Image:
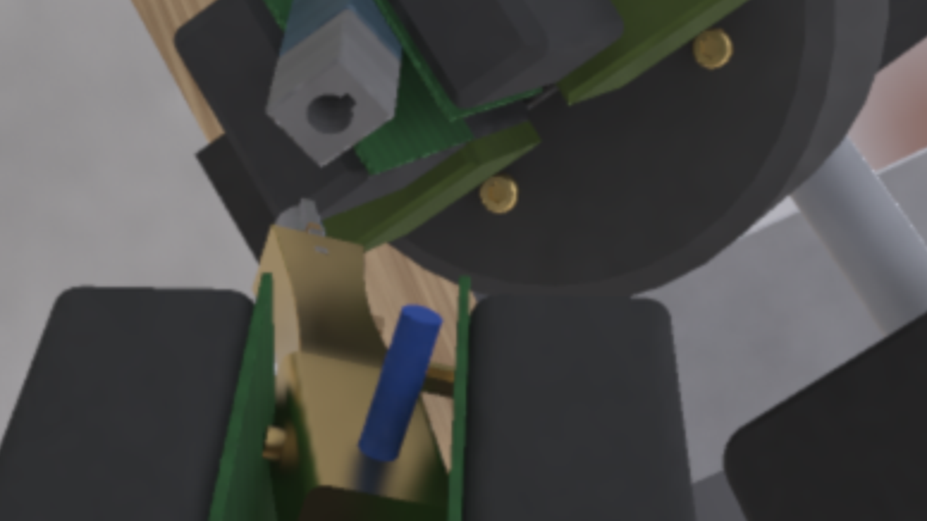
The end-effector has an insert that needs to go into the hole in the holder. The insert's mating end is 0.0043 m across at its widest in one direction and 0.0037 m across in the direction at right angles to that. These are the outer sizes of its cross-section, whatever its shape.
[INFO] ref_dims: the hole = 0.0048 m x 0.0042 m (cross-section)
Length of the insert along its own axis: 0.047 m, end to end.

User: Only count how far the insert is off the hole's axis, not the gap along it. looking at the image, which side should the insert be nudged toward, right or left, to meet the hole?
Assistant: right

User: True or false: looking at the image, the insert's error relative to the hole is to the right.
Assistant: False

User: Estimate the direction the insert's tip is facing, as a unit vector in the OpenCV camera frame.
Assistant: [-0.22, -0.14, 0.96]

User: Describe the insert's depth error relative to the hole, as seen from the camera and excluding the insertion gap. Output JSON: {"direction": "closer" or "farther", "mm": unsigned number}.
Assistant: {"direction": "closer", "mm": 3}

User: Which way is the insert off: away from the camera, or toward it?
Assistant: toward

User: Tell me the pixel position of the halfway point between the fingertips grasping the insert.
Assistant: (366, 435)

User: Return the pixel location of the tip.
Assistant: (298, 228)

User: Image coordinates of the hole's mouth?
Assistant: (329, 114)

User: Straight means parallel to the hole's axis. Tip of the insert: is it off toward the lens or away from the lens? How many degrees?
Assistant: Away from the lens, 16°

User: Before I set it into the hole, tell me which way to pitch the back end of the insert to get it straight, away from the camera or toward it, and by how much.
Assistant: Away from the camera by 16°

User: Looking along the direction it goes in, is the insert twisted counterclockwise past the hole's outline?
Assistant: Yes.

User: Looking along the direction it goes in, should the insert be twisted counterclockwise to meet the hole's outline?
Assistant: No.

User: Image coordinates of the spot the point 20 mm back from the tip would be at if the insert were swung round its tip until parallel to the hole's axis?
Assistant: (265, 399)

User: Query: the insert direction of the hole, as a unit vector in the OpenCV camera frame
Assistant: [-0.02, -0.38, 0.92]

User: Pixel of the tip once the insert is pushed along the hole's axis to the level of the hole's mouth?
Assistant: (325, 85)

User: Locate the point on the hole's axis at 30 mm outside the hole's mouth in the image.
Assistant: (291, 325)

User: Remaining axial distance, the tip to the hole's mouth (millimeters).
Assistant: 22 mm

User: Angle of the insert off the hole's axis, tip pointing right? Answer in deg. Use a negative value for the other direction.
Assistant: -9

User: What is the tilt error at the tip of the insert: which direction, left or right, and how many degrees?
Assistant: Left, 9°
